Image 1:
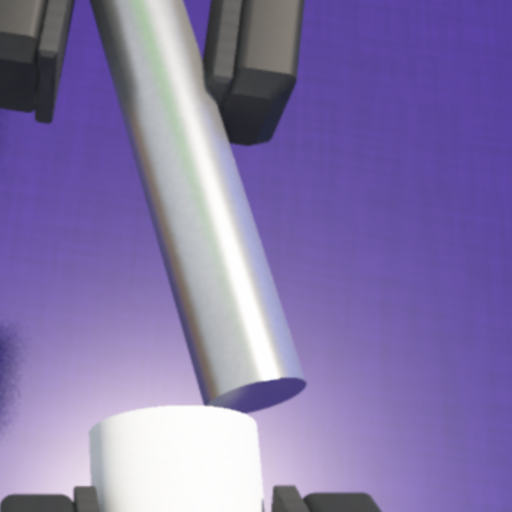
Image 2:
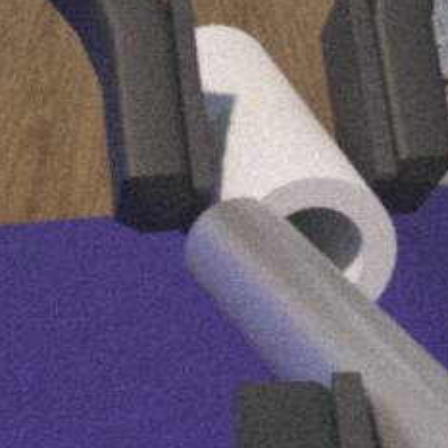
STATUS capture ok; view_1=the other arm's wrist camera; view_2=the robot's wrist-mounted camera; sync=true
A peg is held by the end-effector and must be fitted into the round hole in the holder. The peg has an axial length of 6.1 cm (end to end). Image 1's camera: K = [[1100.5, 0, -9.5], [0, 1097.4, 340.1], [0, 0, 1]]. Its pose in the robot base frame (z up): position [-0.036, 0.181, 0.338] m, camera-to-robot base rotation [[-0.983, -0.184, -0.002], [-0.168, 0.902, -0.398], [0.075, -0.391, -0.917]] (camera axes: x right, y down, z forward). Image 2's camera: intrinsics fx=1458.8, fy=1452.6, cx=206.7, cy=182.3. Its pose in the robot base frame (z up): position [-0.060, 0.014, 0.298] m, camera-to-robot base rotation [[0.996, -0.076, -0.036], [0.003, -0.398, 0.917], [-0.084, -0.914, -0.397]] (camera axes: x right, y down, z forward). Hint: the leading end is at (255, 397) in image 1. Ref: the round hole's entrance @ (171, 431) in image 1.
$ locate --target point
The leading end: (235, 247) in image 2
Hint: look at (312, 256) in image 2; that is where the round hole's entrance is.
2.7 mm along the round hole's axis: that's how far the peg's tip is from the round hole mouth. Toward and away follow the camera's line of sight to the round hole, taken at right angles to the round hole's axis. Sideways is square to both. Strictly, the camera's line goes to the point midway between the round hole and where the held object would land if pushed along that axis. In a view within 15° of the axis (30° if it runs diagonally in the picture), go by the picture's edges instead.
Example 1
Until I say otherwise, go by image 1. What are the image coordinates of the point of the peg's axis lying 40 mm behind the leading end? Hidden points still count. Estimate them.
(157, 72)
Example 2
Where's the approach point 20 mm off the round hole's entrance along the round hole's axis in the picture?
(159, 254)
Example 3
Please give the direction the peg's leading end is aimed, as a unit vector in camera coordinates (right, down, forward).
[0.19, 0.91, -0.38]
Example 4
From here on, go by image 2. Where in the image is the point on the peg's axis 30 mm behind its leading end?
(379, 399)
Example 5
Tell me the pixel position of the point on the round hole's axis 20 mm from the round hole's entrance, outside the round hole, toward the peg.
(367, 351)
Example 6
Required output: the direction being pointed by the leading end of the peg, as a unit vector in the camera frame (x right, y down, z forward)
[-0.35, -0.35, 0.87]
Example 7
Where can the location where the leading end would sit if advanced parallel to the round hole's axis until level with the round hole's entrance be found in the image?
(230, 236)
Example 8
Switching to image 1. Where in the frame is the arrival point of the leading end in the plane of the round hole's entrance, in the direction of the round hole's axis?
(257, 422)
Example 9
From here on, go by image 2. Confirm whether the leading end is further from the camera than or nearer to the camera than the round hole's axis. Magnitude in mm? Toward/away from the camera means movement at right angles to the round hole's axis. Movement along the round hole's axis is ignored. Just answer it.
nearer, 6.1 mm
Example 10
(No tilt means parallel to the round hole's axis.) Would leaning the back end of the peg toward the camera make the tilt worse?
No
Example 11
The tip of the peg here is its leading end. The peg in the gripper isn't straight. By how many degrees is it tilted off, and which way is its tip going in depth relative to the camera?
5.6°, tip toward the camera
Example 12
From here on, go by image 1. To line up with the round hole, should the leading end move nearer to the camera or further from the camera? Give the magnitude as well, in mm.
further, 1.2 mm
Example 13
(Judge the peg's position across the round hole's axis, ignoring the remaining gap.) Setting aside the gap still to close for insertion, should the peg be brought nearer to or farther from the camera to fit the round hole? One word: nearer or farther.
farther
